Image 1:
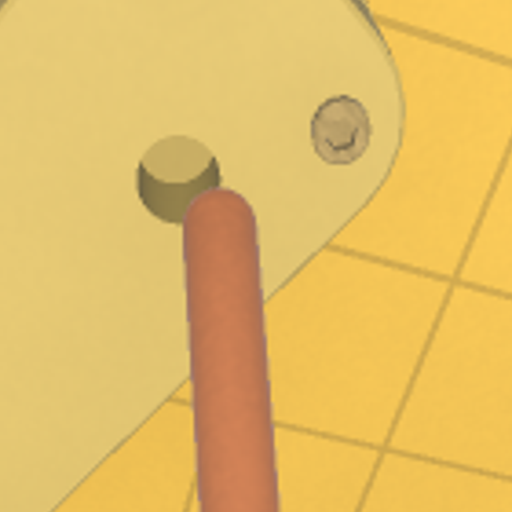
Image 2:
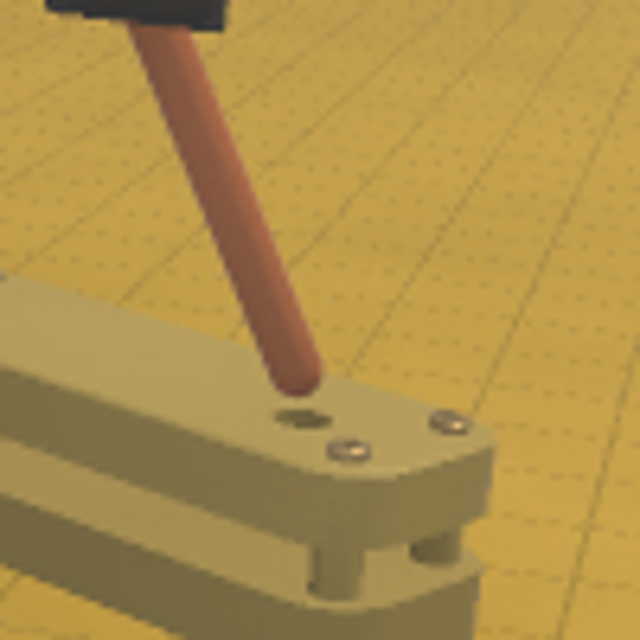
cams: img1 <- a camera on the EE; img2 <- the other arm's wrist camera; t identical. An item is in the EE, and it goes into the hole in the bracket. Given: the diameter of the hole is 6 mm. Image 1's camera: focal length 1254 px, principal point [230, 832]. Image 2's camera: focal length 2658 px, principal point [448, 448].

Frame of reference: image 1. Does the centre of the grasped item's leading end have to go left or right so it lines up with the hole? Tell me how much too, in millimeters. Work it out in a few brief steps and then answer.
Leading end at [217, 199], hole at [178, 180]
Gap along the axis ≈ 3.2 mm
Pushed straight in, it lands at [214, 181]
Its miss has a component of 36.0 px right
Scale that way ≈ 14.09 px/mm
Offset = 36.0 / 14.09 = 2.6 mm
Final answer: Left, 2.6 mm

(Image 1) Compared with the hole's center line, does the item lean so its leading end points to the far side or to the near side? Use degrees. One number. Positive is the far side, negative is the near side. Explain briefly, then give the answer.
Leading end at [217, 199]
20 mm back along its center line: [235, 451]
If it were straight, that would be at [237, 335]
The difference has a component of 131.2 px to the far side
At about 14.97 px/mm, that's 131.2 / 14.97 = 8.8 mm
Its rear end leans asin(8.8 / 20) = 26° that way, so its leading end points to the near side
Final answer: -26
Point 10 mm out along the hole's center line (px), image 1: [184, 240]
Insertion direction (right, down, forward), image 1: [-0.06, -0.74, 0.67]
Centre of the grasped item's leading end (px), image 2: [306, 394]
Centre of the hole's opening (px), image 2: [301, 418]
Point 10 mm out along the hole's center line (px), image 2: [311, 317]
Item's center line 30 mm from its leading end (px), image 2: [187, 102]
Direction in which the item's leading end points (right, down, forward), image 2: [0.34, 0.88, 0.34]
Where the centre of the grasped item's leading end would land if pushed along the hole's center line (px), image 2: [303, 426]

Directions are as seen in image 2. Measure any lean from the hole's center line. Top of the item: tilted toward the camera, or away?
Toward
